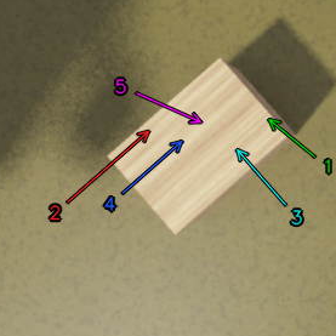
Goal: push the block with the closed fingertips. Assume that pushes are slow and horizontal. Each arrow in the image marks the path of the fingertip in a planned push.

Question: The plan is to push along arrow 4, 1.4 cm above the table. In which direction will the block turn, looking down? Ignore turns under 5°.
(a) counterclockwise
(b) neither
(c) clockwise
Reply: c
